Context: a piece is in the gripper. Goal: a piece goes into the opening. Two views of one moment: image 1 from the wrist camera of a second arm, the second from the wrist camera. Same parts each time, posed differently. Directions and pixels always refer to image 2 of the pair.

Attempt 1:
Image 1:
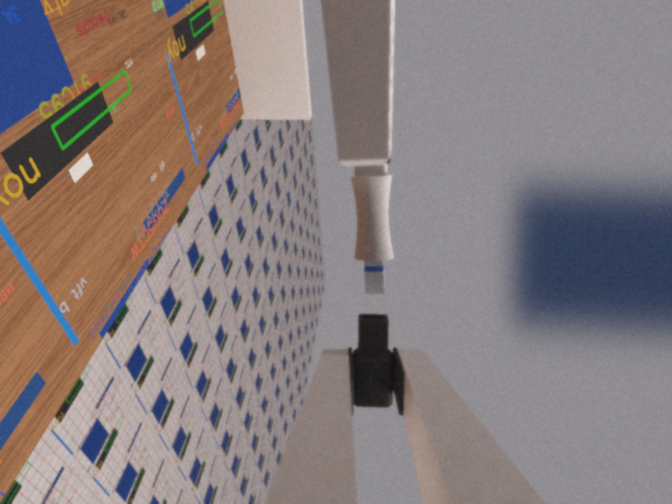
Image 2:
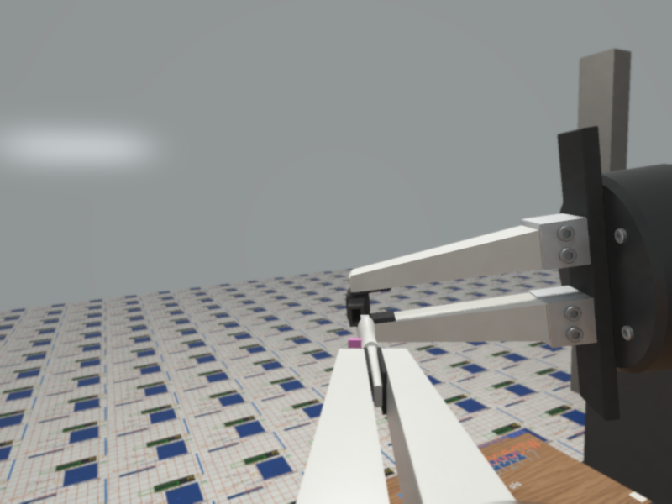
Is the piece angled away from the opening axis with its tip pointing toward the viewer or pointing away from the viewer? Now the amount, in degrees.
2 deg toward

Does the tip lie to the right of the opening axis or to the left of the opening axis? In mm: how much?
3 mm right

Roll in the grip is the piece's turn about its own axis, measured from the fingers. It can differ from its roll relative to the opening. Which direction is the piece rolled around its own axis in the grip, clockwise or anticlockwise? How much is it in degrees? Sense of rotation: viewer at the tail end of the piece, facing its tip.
0 deg

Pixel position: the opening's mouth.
x=356, y=316

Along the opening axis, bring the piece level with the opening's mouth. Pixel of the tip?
x=365, y=315

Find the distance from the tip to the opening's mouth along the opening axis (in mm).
8

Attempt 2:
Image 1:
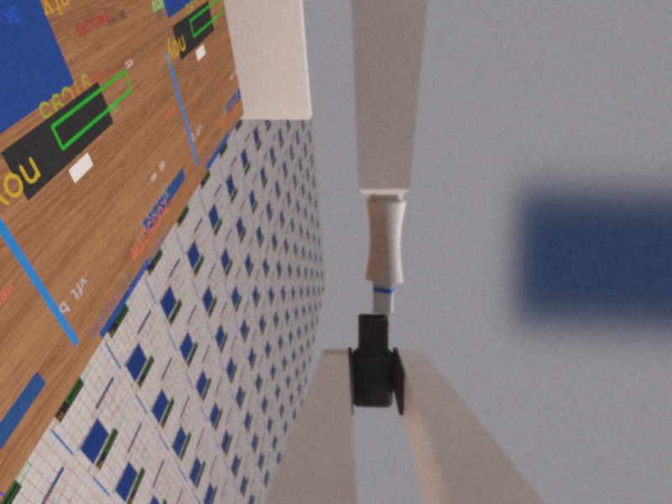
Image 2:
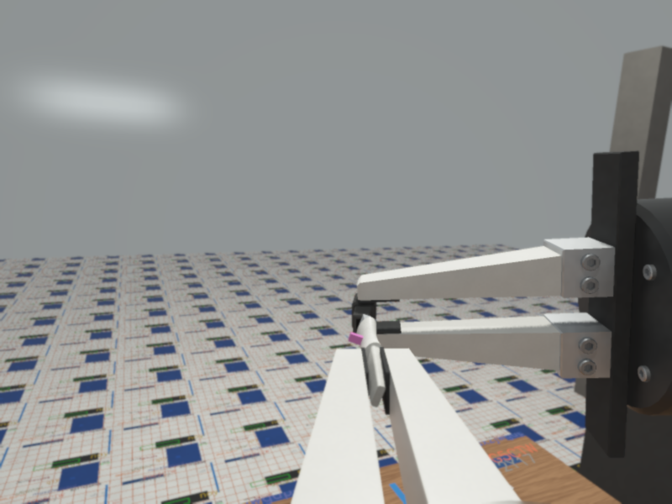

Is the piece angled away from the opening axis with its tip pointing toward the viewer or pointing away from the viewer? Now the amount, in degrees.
2 deg away

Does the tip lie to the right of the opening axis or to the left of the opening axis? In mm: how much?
1 mm right

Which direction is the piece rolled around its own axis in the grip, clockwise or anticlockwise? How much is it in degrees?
20 deg clockwise

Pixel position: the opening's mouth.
x=360, y=326

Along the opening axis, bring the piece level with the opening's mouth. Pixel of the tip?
x=365, y=319

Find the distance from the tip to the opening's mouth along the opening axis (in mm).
2
